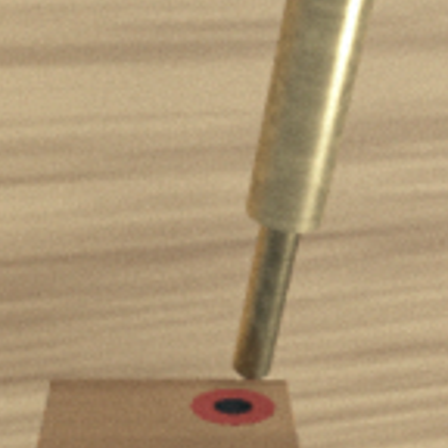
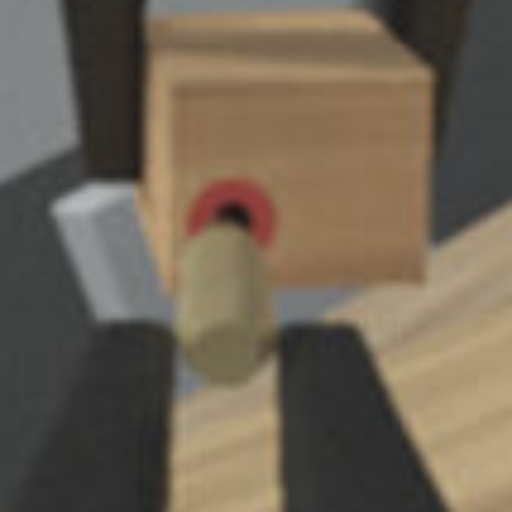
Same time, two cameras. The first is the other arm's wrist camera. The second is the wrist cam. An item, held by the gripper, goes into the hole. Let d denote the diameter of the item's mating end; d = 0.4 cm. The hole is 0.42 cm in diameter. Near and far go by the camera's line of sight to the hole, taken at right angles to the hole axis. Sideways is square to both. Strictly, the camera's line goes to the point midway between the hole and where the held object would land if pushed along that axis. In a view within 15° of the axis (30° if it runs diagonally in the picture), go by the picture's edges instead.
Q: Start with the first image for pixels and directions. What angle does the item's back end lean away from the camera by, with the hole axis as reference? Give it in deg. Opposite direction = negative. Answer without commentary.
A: -9

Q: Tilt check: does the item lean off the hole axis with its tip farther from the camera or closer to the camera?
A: farther
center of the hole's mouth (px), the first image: (233, 406)
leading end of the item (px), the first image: (249, 372)
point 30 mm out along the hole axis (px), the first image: (241, 116)
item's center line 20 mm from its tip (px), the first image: (287, 195)
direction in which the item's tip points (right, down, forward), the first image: [-0.14, 0.82, 0.56]
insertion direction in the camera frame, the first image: [0.00, 0.90, 0.43]
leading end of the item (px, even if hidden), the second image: (221, 235)
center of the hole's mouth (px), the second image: (232, 222)
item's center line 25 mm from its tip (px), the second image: (223, 285)
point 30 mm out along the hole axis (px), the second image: (288, 335)
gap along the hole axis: 3.8 mm
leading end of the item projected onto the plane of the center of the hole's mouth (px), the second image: (215, 222)
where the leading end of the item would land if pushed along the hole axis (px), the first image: (248, 406)
